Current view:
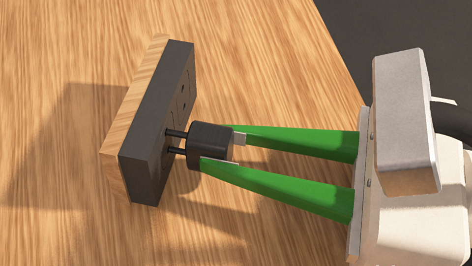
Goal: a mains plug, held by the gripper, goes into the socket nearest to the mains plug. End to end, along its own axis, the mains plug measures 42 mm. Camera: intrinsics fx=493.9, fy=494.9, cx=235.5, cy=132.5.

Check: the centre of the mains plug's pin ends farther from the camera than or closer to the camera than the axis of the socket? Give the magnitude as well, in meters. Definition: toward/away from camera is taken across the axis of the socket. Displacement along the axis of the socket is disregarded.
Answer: Can't tell exactly from this view: probably between 0.0040 m closer and 0.0080 m farther. I'd look again from closer, or from another side.
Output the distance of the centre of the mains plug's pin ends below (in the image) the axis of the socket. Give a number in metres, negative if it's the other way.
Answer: -0.0003
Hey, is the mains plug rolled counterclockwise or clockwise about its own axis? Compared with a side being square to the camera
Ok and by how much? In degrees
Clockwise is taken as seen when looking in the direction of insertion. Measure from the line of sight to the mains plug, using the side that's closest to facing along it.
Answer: Clockwise, 34 degrees
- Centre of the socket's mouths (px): (167, 141)
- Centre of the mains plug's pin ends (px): (167, 140)
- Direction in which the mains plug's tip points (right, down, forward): [-0.98, -0.19, 0.12]
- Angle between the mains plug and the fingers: 1 degree
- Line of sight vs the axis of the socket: 76 degrees
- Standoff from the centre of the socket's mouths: 0.0002 m
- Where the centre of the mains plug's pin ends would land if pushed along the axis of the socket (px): (167, 140)
